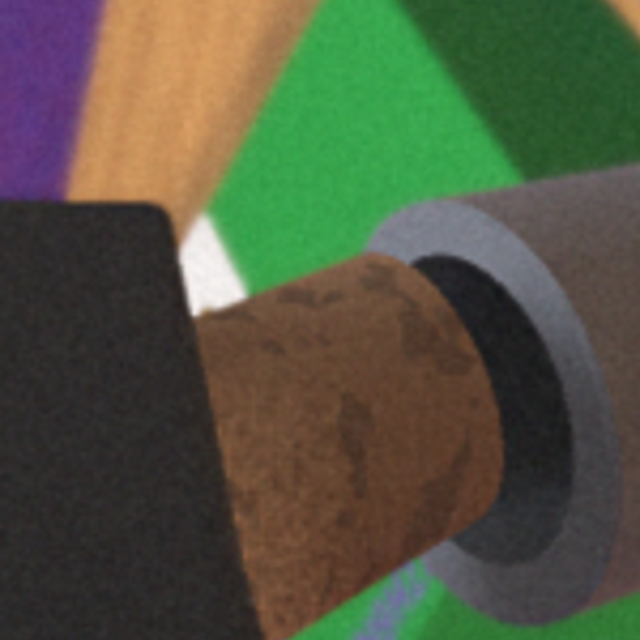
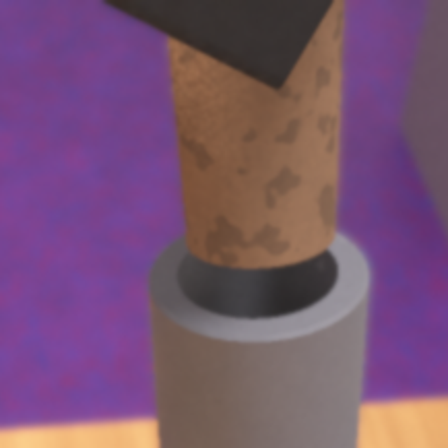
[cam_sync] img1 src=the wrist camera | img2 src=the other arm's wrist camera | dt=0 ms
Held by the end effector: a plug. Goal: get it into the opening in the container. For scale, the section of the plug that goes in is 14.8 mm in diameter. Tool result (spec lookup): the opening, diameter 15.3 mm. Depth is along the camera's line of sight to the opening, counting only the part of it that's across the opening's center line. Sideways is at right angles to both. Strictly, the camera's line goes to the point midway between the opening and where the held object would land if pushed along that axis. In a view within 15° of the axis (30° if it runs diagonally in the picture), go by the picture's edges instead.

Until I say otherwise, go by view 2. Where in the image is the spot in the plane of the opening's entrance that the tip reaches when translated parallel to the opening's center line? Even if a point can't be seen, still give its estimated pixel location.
(259, 283)
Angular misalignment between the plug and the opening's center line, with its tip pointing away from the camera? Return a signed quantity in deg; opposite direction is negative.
-9.5
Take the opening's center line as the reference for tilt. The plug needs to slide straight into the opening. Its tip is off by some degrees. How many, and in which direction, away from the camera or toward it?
9.5 degrees, toward the camera.
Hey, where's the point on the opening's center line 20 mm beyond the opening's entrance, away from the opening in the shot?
(257, 76)
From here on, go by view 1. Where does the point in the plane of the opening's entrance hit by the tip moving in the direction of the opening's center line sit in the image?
(471, 370)
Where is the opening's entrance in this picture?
(467, 404)
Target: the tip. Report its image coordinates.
(410, 385)
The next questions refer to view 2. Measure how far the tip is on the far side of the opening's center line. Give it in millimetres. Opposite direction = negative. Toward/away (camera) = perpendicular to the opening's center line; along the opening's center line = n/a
-1.9
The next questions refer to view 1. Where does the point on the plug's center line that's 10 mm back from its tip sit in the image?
(281, 448)
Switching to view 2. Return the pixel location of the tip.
(260, 236)
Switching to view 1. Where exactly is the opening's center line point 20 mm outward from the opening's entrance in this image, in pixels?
(212, 471)
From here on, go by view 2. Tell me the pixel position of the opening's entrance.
(257, 271)
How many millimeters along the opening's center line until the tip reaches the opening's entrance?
5.2 mm
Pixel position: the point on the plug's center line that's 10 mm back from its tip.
(257, 130)
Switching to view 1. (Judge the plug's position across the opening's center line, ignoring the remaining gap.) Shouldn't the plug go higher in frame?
No
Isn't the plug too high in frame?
Yes
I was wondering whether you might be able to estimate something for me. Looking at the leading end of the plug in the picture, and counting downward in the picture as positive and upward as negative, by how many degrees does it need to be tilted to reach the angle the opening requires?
+7.8°
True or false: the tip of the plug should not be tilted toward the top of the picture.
True
